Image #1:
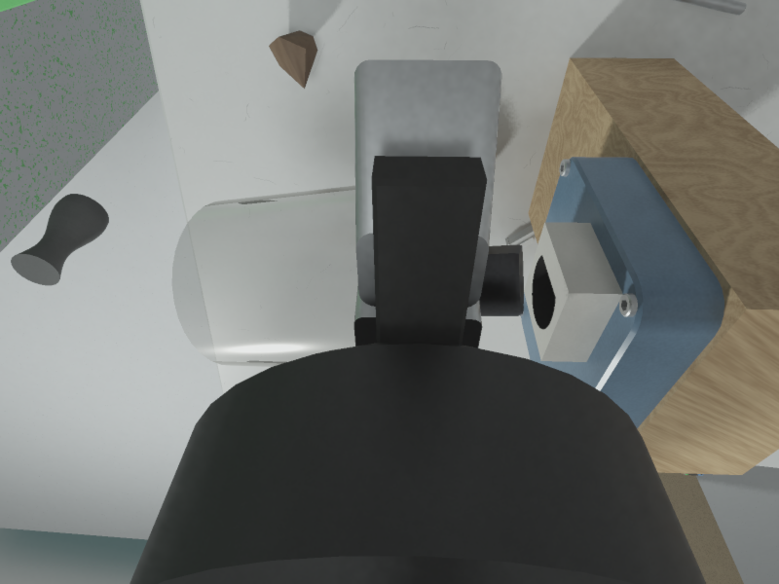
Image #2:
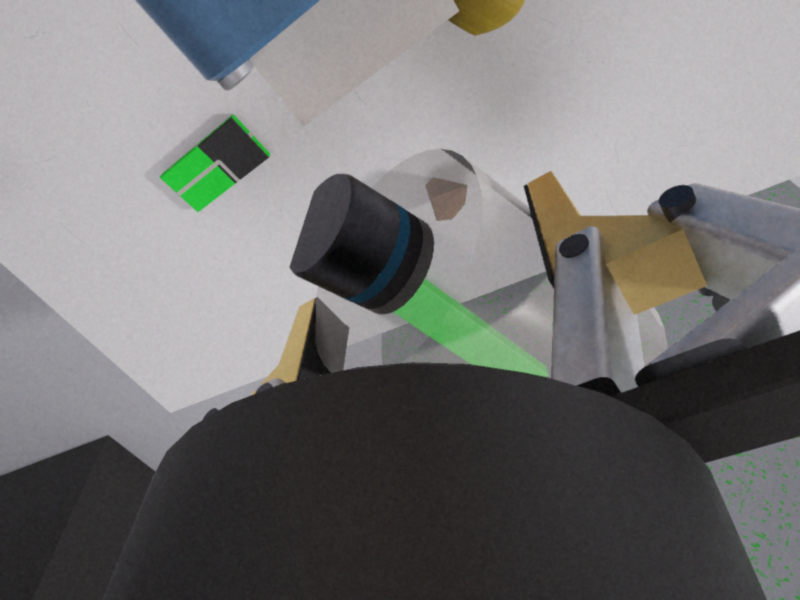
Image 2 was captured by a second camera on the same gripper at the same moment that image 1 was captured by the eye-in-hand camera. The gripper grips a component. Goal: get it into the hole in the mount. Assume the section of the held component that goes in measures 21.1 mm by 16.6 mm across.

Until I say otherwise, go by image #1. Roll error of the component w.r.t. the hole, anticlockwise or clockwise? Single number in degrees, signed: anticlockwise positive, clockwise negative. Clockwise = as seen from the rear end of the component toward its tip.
34.0
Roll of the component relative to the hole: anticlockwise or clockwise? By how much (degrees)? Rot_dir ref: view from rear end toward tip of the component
anticlockwise, 34.0°
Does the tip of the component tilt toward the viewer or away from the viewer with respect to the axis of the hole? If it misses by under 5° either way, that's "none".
toward
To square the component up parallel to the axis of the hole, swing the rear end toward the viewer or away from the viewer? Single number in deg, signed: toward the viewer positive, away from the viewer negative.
17.9
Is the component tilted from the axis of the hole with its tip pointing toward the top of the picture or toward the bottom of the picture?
up
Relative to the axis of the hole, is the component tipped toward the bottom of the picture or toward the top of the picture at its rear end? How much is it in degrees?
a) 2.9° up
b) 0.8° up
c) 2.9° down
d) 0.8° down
c
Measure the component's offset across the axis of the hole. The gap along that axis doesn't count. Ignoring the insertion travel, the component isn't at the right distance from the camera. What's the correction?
Move it farther from the camera.
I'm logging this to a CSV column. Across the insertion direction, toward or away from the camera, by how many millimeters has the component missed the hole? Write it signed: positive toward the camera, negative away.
29
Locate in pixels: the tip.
[521, 272]
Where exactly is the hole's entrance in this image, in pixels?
[542, 291]
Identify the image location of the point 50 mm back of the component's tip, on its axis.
[336, 279]
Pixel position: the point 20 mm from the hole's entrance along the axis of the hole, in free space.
[477, 290]
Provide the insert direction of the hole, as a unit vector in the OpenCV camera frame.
[1.00, 0.02, -0.03]
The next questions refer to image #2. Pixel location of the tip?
[317, 222]
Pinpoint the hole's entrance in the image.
[376, 46]
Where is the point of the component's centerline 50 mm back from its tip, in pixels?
[492, 318]
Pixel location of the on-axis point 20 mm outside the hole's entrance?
[436, 134]
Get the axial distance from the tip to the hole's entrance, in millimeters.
15 mm
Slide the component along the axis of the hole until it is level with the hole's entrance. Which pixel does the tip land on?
[261, 161]
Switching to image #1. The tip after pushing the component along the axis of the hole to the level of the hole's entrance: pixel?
[582, 274]
